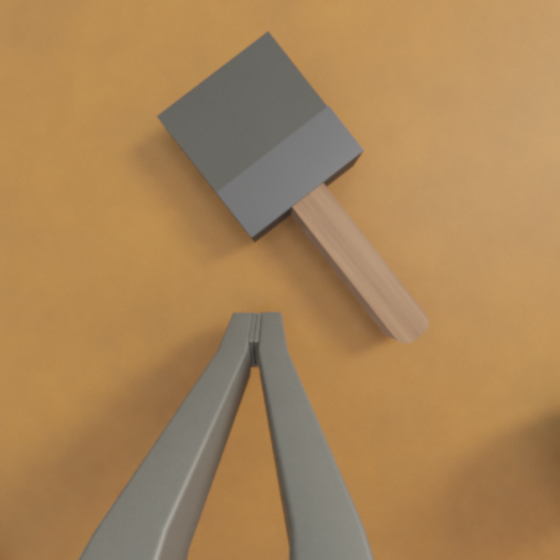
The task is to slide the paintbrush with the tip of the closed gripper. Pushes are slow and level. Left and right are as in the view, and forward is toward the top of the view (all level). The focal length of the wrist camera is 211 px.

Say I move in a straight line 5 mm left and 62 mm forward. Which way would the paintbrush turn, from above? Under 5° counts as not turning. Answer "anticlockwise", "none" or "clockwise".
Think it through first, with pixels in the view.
The push goes from (258, 325) to (247, 196).
In the view, it goes mostly up.
The center of mass is at (291, 181).
The push's line passes left of the center of mass.
Pushing up, left of the center of mass, turns it clockwise.
Answer: clockwise
